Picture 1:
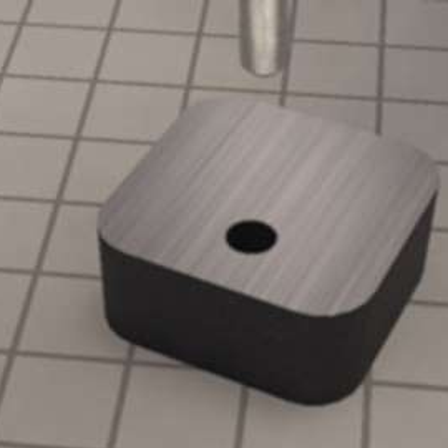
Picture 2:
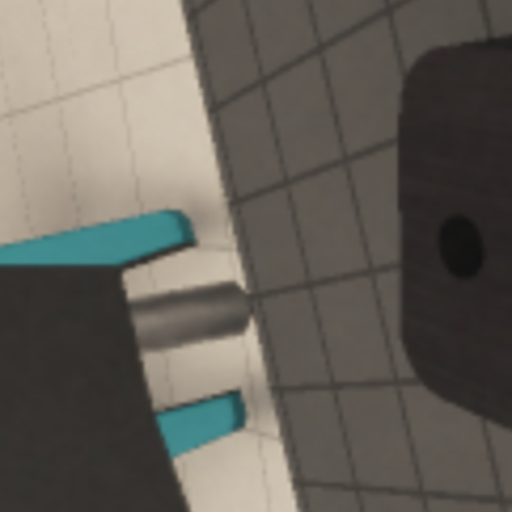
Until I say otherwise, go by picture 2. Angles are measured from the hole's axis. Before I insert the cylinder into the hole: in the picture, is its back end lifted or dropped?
Lifted

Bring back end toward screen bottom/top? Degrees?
Toward screen bottom, 2.5°

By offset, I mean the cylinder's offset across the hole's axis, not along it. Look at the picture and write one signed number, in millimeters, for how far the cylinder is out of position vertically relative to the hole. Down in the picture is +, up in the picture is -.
+1 mm

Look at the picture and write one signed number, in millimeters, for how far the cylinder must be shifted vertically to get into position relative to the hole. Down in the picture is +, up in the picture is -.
-1 mm
